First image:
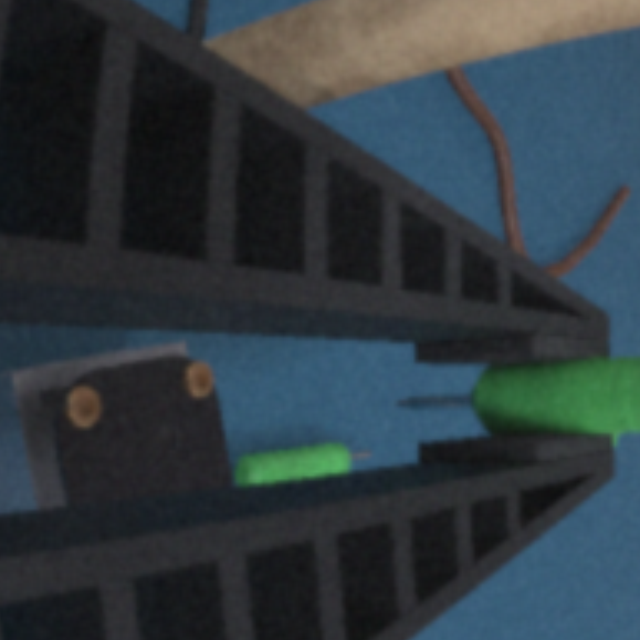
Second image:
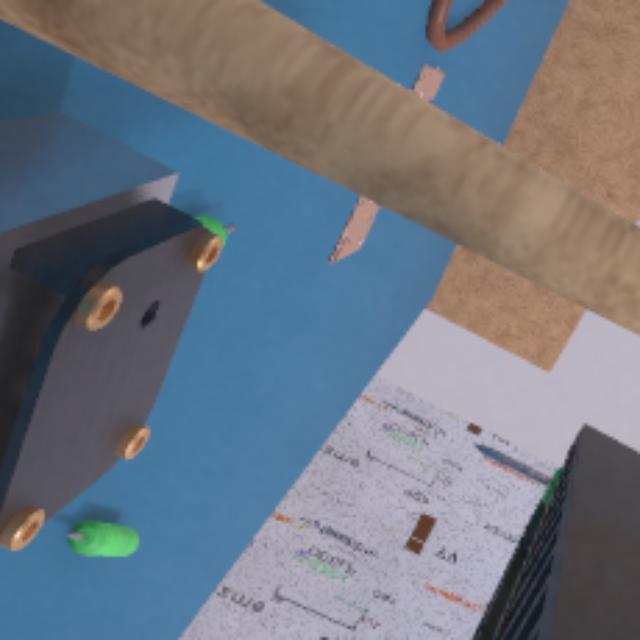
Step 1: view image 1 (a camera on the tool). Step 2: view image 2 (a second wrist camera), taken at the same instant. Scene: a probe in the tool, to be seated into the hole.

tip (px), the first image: (395, 403)
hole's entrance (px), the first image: (168, 439)
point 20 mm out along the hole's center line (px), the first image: (241, 439)
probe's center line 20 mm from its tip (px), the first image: (519, 398)
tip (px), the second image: (473, 444)
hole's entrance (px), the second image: (151, 314)
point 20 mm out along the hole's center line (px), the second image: (271, 373)
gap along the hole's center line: 53.4 mm
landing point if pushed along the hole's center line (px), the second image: (159, 289)
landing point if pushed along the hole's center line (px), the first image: (162, 412)
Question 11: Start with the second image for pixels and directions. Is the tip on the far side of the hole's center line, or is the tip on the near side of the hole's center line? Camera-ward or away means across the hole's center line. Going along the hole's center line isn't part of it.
near side
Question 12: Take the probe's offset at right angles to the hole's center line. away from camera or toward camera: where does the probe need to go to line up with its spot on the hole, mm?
away from camera, 2.9 mm
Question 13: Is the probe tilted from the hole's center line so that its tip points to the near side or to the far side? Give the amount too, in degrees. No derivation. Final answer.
1° to the far side
